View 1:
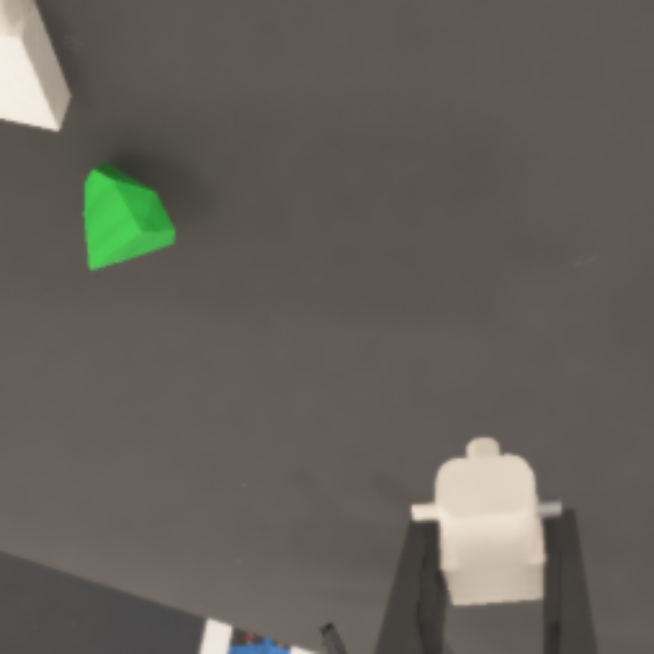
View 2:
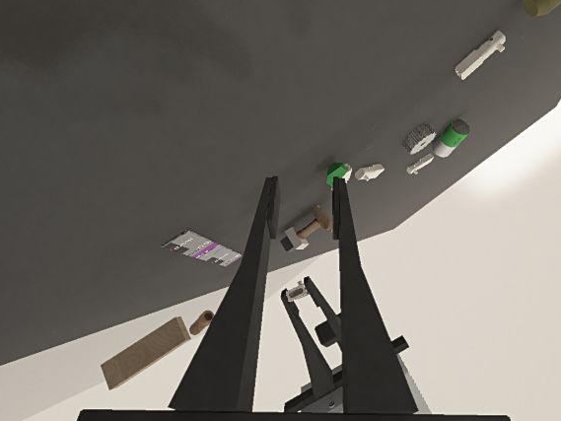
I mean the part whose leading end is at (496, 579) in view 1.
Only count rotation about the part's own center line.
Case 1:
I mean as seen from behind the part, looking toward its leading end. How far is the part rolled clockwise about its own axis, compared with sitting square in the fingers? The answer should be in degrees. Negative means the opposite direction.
-5.3

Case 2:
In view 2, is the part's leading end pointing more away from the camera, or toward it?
toward

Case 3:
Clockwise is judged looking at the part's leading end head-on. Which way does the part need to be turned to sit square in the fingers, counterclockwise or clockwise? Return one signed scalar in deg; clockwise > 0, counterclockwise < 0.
-5.3

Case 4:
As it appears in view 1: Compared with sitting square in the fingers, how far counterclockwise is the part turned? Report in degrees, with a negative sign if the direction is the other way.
5.3

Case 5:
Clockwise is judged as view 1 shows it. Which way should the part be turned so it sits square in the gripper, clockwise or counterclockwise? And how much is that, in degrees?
5.3° clockwise
